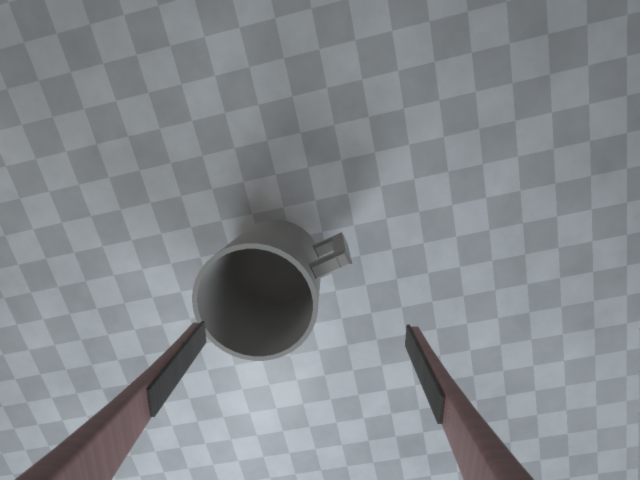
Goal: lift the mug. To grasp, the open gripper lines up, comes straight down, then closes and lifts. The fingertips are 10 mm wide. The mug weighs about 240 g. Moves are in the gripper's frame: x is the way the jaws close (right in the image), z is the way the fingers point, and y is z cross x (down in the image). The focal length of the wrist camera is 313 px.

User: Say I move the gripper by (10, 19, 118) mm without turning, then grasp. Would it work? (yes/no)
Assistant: yes
